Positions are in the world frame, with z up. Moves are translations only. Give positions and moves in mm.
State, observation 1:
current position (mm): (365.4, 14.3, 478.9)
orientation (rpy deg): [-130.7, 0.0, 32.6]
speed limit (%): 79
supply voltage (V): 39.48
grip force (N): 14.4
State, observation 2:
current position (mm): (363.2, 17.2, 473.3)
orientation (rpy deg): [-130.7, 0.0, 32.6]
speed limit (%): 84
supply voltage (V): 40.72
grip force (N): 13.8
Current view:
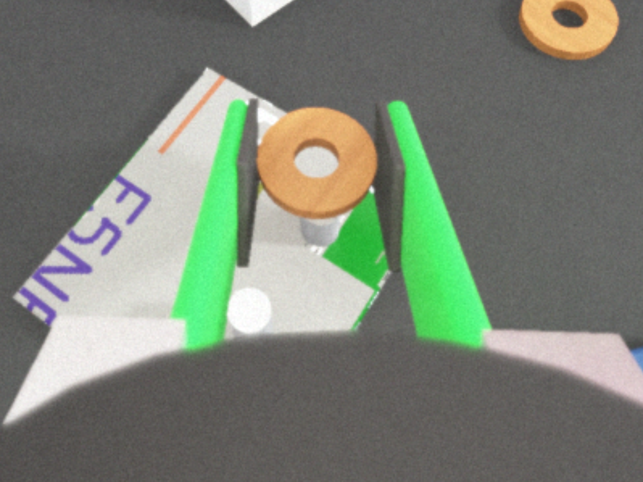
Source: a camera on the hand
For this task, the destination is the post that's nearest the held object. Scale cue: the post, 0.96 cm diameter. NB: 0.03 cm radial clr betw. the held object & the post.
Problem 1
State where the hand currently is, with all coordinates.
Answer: (363.2, 17.2, 473.3)

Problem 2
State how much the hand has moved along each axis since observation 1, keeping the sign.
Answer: (-2.2, 2.9, -5.6)

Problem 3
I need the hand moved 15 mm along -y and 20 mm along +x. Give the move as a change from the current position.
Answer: (20.0, -15.0, 0.0)
